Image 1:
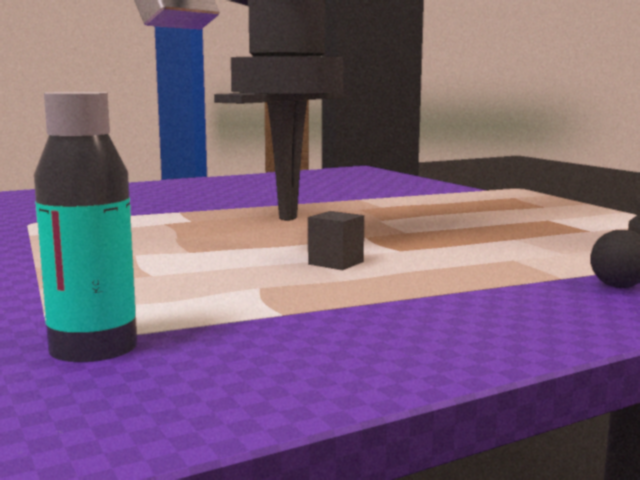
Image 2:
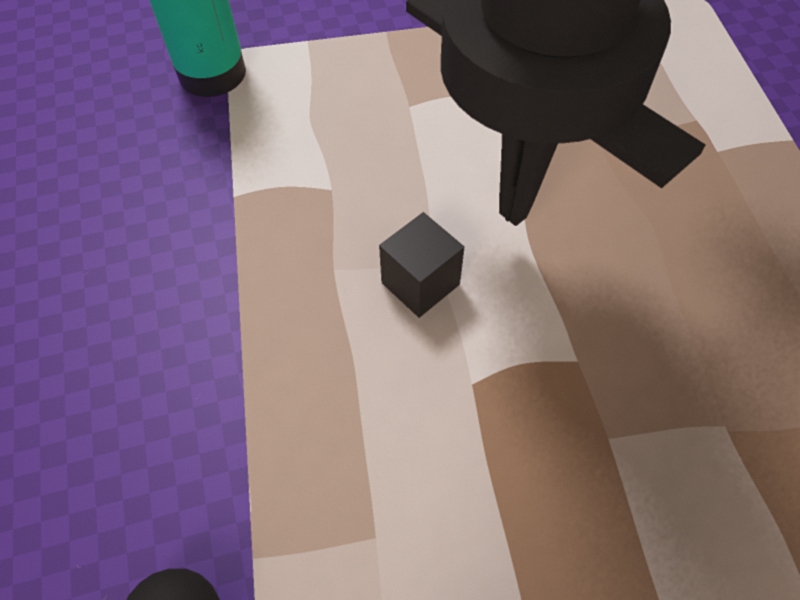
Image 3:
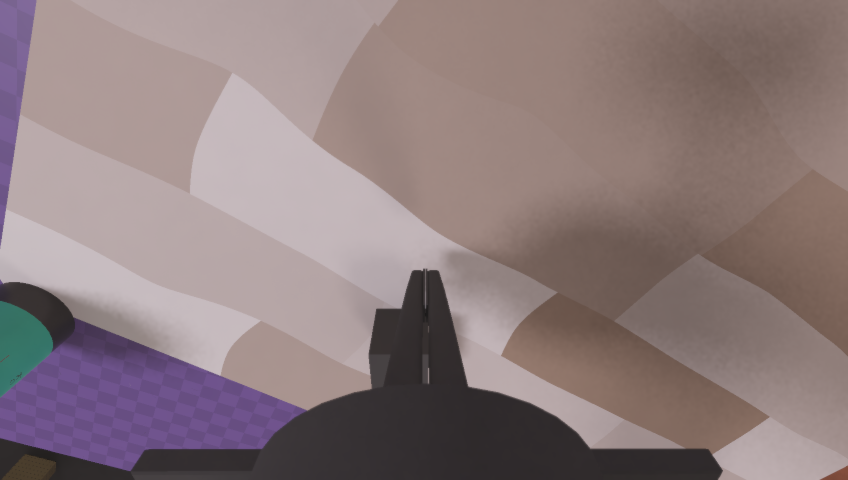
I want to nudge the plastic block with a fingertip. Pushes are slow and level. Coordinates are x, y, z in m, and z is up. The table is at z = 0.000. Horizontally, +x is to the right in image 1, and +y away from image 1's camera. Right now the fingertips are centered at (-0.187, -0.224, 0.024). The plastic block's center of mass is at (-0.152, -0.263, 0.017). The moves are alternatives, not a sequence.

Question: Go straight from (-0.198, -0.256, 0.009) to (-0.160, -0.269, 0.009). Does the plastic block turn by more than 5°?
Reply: Yes.

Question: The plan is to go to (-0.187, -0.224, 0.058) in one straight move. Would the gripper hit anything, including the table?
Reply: No.

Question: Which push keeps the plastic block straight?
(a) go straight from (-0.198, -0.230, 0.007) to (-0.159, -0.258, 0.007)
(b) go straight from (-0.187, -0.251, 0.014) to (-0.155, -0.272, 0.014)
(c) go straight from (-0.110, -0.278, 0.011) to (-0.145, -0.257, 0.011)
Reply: (a)

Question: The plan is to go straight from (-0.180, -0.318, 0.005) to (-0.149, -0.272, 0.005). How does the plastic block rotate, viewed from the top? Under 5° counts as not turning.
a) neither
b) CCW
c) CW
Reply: b

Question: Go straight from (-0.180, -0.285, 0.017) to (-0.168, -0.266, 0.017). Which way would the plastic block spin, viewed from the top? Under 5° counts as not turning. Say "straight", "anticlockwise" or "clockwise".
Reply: clockwise

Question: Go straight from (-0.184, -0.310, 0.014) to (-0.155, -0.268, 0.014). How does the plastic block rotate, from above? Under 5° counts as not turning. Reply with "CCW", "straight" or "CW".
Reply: straight

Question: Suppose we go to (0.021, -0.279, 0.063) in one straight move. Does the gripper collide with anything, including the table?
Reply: No

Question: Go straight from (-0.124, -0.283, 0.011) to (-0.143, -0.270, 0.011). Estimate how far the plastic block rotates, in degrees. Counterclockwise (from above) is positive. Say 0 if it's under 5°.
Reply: 0

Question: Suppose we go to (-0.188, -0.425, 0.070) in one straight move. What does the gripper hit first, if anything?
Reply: Nothing

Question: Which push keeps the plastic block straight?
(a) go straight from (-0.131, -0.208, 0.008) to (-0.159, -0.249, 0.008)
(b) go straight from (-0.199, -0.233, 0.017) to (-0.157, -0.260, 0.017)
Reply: (b)
